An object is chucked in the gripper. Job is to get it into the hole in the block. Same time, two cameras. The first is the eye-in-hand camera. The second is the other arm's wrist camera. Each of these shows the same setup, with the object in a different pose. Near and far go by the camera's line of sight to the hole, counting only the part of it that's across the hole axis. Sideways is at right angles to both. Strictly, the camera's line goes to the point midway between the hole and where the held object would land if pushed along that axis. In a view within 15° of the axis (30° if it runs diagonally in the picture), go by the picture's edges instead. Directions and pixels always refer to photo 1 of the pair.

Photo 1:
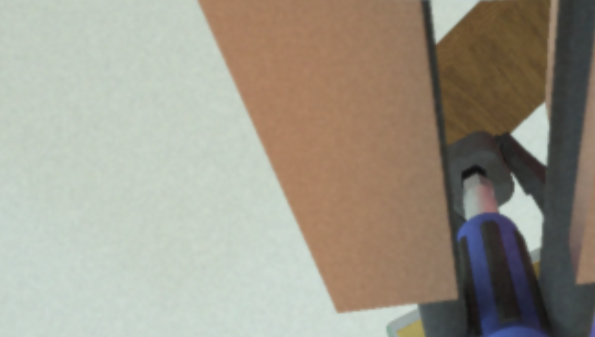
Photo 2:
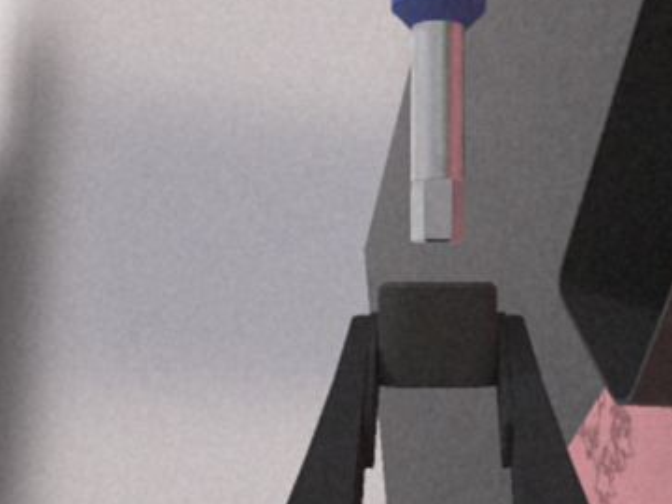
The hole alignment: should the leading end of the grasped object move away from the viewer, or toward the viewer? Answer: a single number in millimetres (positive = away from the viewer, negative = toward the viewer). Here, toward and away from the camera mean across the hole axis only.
0.0
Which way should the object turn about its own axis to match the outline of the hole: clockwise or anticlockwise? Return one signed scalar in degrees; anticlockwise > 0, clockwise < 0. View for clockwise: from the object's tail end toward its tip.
0

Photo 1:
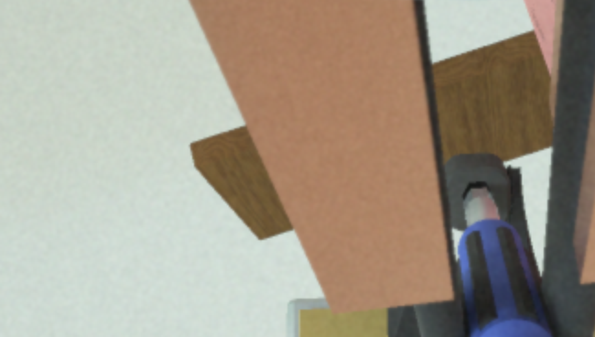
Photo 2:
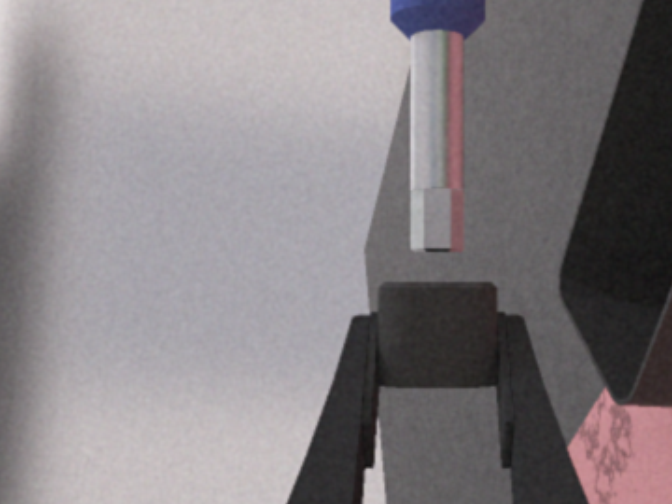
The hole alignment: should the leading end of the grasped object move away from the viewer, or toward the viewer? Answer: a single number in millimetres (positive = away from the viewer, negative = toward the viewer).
-0.1
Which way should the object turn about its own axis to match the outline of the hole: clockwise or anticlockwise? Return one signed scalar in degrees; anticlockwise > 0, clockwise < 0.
0

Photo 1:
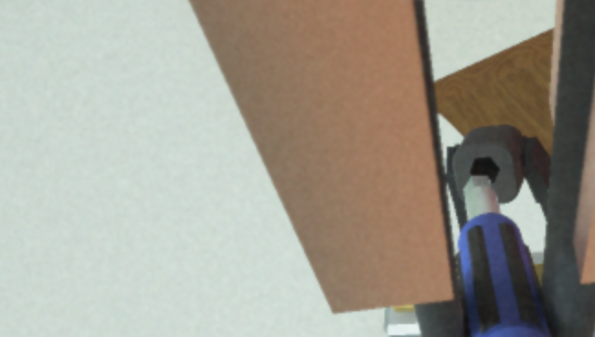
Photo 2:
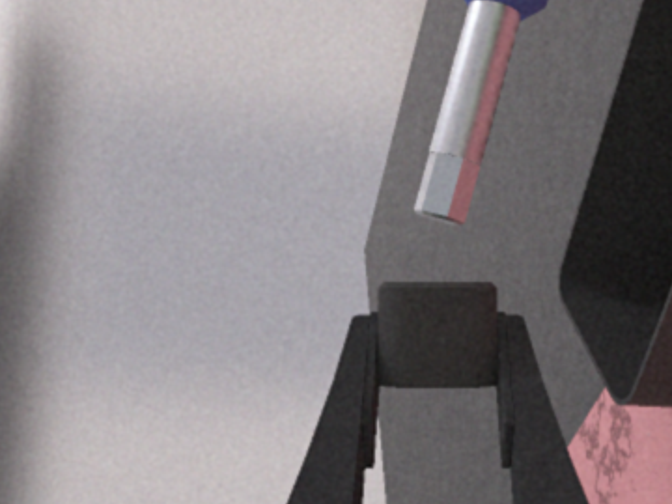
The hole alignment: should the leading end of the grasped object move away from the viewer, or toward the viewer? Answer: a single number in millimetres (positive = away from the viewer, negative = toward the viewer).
-1.0
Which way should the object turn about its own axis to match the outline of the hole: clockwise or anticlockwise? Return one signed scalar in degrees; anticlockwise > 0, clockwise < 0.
+12

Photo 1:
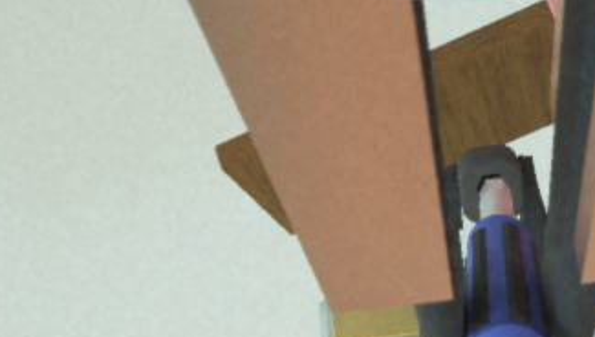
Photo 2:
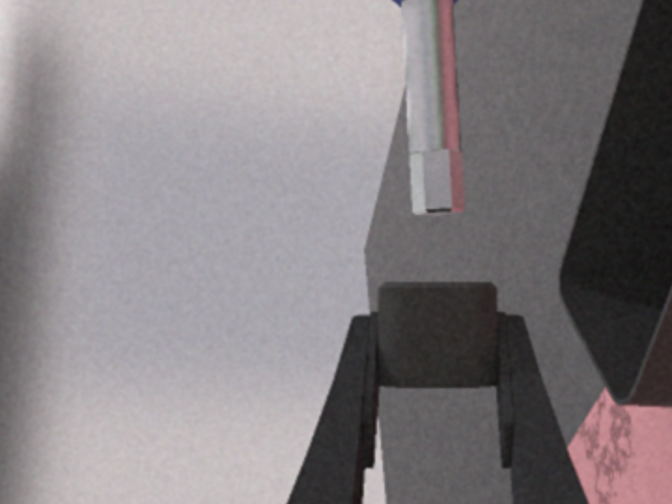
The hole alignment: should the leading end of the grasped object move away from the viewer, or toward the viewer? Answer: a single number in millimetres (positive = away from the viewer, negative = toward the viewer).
+2.6
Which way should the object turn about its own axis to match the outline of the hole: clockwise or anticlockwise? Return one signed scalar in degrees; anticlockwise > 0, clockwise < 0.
0

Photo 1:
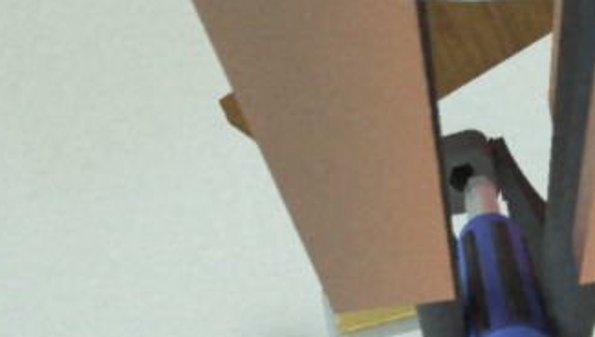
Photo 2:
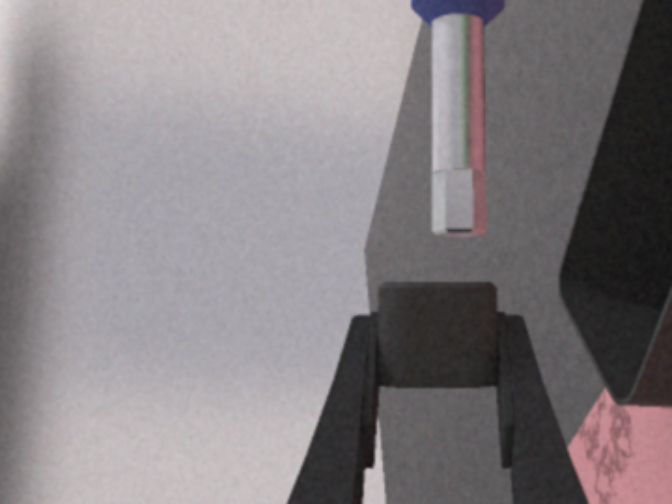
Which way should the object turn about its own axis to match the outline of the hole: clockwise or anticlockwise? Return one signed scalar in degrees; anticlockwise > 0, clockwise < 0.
+1

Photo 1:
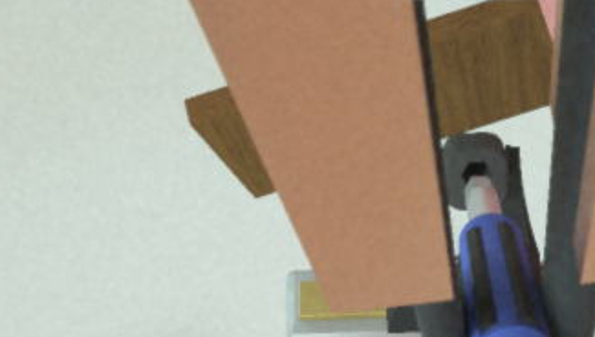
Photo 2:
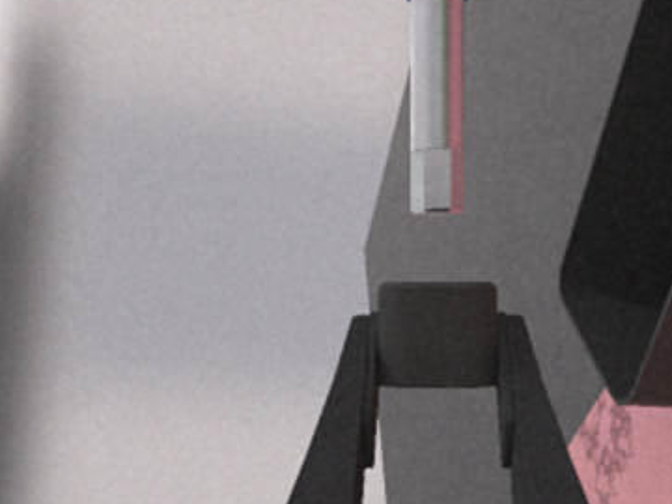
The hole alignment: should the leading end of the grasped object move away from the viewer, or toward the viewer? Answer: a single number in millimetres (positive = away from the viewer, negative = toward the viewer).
-0.1
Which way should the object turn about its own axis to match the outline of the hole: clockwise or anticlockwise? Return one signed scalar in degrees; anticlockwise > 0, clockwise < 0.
0
